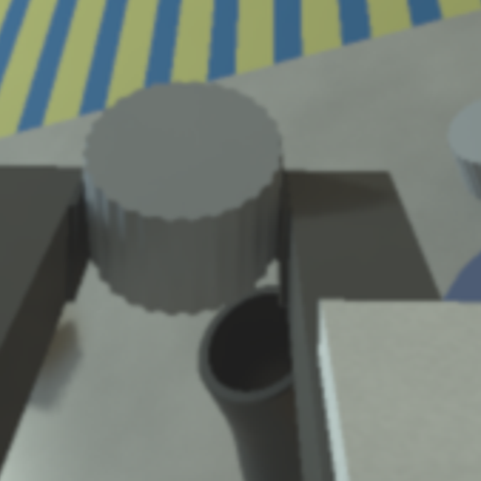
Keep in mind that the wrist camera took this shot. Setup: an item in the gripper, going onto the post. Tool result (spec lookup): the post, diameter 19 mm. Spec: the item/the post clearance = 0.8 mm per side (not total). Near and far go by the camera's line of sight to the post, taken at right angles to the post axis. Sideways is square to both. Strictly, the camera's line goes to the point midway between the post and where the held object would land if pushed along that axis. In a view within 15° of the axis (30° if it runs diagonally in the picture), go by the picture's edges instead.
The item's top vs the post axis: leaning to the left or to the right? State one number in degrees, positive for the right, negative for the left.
20
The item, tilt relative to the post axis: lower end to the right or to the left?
left
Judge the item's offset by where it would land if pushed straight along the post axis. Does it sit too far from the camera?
Yes.
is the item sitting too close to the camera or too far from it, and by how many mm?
too far from the camera, 3.4 mm
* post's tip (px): (258, 340)
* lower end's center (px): (184, 237)
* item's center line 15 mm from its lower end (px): (184, 152)
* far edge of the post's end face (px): (233, 296)
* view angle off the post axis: 41°
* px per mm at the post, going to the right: 7.3
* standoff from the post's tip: 20.6 mm
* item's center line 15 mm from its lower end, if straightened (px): (140, 159)
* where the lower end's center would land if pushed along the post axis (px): (239, 331)
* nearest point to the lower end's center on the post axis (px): (204, 245)
